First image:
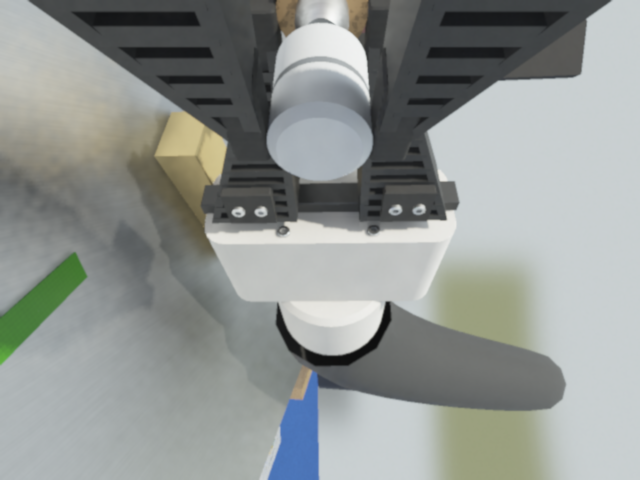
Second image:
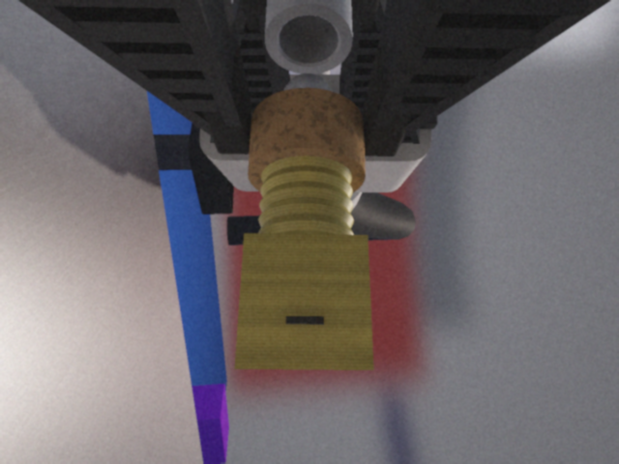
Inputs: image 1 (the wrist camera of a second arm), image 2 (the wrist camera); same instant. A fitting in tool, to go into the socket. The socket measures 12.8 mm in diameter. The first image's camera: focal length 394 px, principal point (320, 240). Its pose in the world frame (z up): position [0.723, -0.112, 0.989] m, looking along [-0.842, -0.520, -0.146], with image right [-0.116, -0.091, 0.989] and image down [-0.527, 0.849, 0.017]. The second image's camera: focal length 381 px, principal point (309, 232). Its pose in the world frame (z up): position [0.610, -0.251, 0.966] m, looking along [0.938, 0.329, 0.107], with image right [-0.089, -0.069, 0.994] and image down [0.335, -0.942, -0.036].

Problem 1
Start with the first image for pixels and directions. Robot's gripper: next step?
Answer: It's lined up and straight, so guide it straight in.
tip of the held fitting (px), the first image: (321, 35)
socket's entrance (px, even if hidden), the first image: (321, 68)
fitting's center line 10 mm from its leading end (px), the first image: (322, 11)
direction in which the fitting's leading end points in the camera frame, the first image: [-0.01, 0.85, -0.53]
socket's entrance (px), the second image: (308, 42)
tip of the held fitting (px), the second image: (307, 87)
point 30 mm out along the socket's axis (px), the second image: (307, 166)
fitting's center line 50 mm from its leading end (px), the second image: (304, 341)
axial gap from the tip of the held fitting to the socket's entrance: 11.9 mm
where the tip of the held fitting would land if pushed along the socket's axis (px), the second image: (308, 42)
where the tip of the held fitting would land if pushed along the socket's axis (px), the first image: (321, 68)
